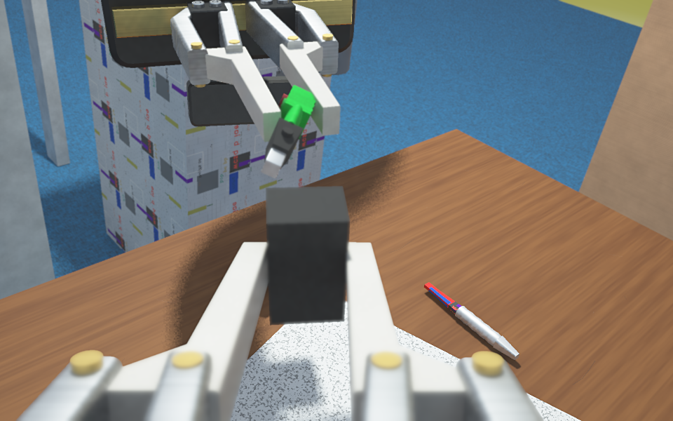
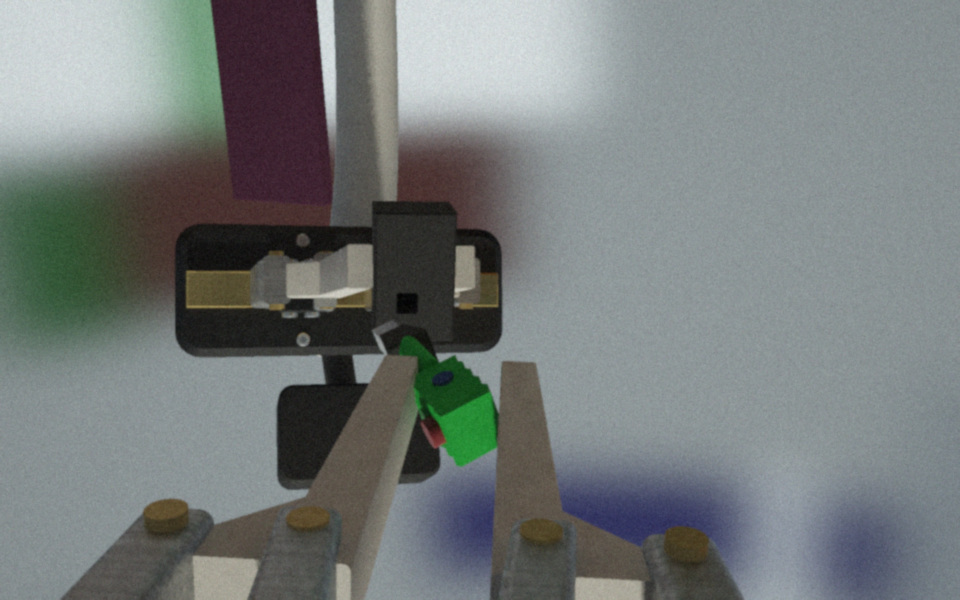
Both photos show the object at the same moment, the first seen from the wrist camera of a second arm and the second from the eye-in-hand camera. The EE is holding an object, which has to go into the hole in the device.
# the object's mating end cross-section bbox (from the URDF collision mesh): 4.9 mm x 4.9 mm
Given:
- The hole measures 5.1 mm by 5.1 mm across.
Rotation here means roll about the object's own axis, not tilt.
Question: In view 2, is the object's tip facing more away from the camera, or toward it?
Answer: away
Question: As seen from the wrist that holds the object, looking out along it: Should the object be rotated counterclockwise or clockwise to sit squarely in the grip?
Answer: clockwise
